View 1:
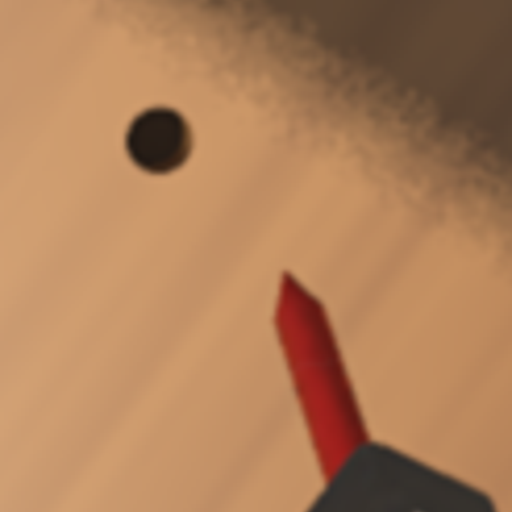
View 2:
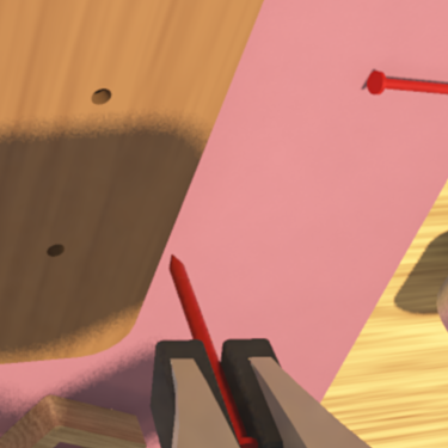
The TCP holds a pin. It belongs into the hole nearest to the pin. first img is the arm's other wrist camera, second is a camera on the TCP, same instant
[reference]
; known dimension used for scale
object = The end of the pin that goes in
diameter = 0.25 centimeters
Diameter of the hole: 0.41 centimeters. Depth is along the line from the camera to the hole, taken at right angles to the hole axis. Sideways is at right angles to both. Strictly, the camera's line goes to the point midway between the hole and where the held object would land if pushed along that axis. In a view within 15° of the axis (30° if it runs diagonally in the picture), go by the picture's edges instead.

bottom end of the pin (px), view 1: (285, 274)
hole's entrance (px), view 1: (159, 140)
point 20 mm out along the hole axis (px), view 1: (216, 201)
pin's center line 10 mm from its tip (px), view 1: (325, 394)
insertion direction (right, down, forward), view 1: [-0.06, -0.08, 1.00]
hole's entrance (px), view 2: (101, 96)
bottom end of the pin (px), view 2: (172, 255)
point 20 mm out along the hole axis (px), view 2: (133, 169)
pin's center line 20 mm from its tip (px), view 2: (197, 326)
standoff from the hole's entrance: 40 mm
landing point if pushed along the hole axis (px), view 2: (102, 96)
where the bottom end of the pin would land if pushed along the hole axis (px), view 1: (157, 138)

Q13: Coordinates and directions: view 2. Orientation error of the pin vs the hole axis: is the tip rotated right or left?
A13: right

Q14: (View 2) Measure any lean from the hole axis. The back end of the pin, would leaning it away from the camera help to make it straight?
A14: Yes

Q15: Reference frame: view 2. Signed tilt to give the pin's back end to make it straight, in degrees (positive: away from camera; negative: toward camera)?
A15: +20.9°
